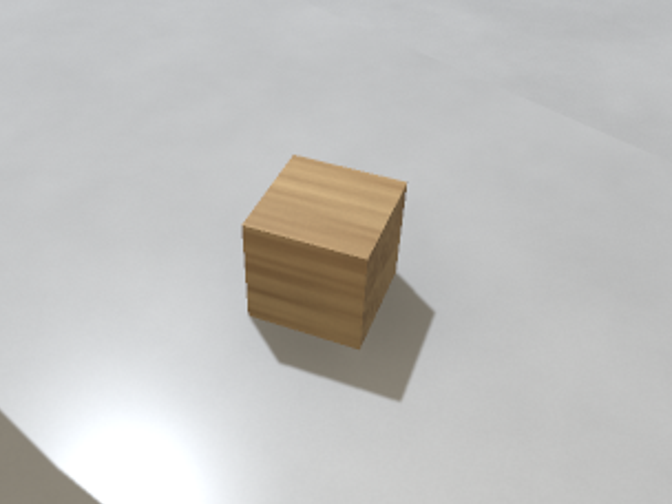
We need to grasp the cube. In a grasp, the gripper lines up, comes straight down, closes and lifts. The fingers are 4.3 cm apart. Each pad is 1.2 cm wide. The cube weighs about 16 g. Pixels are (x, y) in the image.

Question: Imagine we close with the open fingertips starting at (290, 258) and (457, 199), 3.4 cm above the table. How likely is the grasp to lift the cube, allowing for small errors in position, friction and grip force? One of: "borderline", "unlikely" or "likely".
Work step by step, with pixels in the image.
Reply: Way in: clear.
Between the pads: nothing. They close 0.4 cm short of it.
Answer: unlikely
